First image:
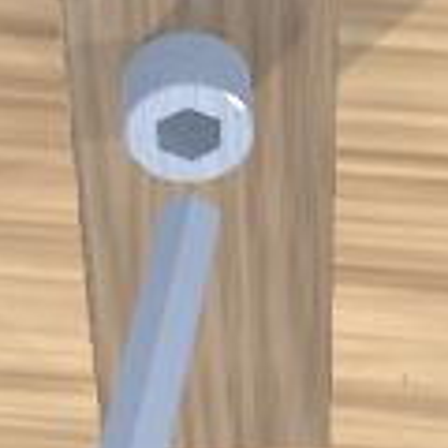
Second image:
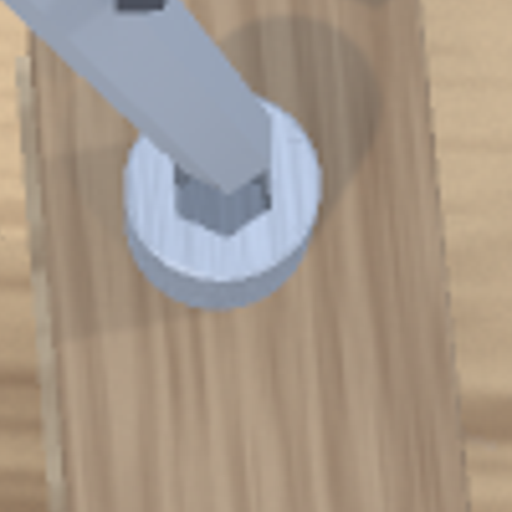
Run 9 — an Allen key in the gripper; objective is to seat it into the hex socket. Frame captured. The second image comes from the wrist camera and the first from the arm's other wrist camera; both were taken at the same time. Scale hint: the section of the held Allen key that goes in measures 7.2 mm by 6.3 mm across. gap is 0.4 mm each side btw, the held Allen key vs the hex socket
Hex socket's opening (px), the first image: (188, 136)
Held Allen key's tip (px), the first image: (192, 213)
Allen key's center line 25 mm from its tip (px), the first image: (146, 403)
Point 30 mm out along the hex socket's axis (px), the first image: (197, 335)
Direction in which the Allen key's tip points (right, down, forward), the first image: [0.25, -0.65, 0.72]
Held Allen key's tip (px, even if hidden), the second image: (228, 145)
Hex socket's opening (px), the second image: (222, 183)
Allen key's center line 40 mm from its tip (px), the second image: (103, 9)
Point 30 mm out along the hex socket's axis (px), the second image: (237, 47)
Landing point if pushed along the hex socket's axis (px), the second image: (222, 192)
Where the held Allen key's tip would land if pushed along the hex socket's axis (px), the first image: (188, 140)
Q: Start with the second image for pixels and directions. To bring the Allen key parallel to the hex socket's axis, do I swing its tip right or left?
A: Left
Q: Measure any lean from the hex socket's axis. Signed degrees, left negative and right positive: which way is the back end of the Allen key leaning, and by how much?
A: -11.1°
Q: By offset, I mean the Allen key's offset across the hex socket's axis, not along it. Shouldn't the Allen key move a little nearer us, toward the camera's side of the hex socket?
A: No
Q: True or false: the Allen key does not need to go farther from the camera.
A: False
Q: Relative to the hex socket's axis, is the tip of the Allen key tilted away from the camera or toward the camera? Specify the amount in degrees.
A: Away, 7.6 deg
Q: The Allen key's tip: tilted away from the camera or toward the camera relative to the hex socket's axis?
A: Away
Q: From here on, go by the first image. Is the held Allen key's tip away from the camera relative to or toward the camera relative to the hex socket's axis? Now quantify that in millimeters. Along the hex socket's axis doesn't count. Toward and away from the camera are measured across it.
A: Away, 0.7 mm
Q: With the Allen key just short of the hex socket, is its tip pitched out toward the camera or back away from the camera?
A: Out toward the camera
